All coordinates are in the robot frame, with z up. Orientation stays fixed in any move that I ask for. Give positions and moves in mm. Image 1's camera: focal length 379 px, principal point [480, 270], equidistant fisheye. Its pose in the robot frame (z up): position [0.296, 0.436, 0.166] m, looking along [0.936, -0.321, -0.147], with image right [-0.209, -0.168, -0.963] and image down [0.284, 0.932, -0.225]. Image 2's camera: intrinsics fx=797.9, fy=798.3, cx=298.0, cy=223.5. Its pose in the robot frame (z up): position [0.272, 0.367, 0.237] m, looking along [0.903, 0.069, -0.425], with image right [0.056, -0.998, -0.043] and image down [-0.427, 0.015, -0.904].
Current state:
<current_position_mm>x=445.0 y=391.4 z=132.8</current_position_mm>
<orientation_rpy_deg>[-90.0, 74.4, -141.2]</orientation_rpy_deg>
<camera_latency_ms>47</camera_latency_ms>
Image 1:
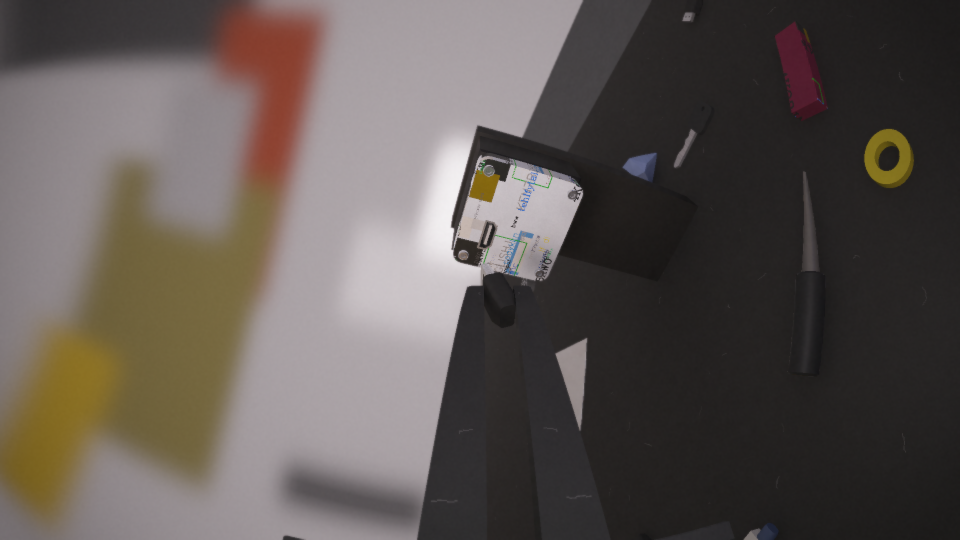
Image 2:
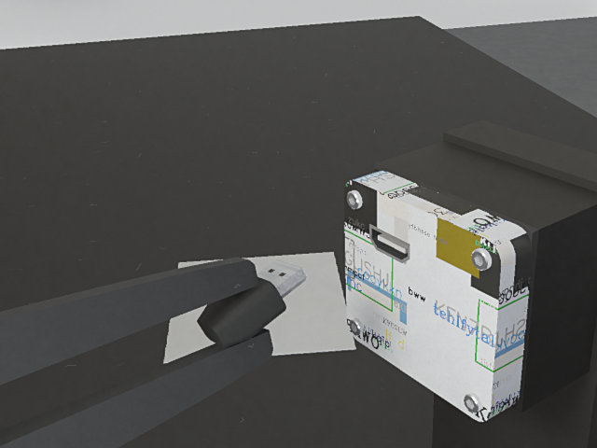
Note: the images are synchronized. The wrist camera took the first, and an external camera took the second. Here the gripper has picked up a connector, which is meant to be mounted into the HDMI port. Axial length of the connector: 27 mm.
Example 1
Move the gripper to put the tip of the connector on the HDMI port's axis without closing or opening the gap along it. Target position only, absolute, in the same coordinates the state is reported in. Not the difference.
x=441.1 y=388.2 z=132.4
